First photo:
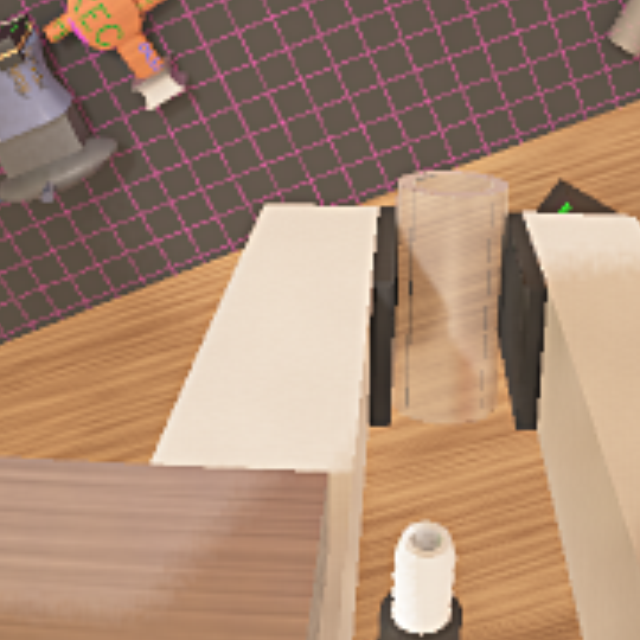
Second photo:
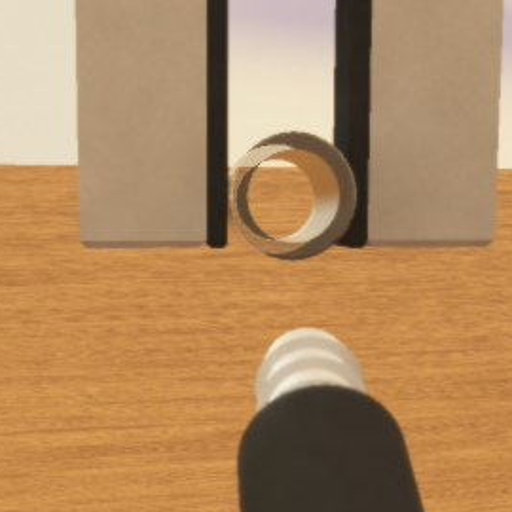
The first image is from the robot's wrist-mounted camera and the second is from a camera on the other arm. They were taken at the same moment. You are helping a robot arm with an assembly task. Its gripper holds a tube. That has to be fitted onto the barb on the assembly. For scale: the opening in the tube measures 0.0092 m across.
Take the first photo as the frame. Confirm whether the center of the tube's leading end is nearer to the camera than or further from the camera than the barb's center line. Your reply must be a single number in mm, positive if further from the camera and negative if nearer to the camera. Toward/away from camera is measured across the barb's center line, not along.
-4.8
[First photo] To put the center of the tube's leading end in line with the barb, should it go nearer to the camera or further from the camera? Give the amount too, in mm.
further, 4.8 mm
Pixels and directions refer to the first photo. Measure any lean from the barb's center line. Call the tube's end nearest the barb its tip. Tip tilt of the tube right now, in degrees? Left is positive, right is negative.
-1.6°
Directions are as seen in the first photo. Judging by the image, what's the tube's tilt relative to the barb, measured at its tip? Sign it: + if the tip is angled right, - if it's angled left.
1.6°
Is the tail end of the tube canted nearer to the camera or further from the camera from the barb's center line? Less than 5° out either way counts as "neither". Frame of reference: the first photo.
further
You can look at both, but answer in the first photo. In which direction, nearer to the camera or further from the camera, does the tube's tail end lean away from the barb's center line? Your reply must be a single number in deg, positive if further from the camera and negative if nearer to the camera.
18.7
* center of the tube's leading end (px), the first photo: [443, 404]
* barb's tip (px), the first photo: [426, 539]
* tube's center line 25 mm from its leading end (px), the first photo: [452, 203]
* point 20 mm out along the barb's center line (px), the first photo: [434, 436]
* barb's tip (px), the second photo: [305, 366]
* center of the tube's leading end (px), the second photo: [293, 196]
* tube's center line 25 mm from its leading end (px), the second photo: [276, 199]
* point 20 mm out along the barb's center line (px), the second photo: [291, 279]
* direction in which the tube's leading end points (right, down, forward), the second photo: [0.01, 0.18, -0.98]
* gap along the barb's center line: 30.2 mm
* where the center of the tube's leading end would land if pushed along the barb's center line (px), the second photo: [315, 311]
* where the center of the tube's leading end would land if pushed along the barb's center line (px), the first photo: [431, 565]
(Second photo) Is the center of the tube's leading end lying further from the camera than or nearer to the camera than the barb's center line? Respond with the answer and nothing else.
nearer
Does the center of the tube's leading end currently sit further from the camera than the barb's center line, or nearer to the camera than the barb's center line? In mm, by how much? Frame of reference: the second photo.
nearer, 4.6 mm
